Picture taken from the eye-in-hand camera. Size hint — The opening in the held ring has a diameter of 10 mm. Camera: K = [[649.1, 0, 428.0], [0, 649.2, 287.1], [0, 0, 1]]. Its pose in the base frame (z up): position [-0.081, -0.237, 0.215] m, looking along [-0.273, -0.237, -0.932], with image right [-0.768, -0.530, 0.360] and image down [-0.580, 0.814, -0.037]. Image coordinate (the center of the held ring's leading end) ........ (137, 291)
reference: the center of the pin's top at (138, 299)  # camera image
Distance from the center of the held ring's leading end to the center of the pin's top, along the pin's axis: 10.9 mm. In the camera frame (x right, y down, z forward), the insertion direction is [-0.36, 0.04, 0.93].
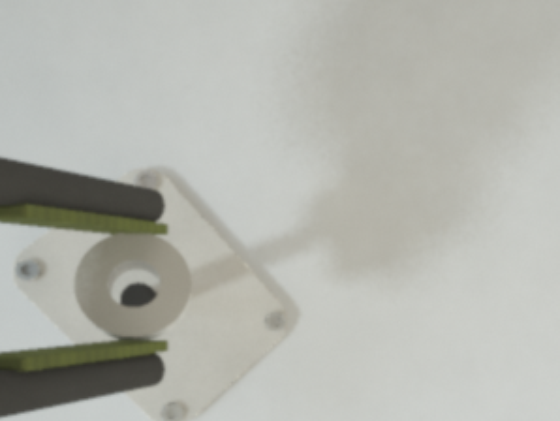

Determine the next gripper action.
Tilt the held ring's rear end 8.4 deg down in the image, pivoting on its leading end. Move the held ring 1.3 mm down in the image. Then push it straight on.
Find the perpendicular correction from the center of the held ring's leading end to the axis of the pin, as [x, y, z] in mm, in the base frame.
[-0.5, 1.3, 0.0]
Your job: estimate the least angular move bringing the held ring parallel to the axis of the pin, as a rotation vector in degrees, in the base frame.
[-7, -5, 0]
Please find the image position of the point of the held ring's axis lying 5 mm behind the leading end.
(135, 287)
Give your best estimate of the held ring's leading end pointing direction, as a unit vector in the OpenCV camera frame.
[-0.35, 0.18, 0.92]
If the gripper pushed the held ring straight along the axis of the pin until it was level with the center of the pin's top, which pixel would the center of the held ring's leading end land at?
(139, 293)
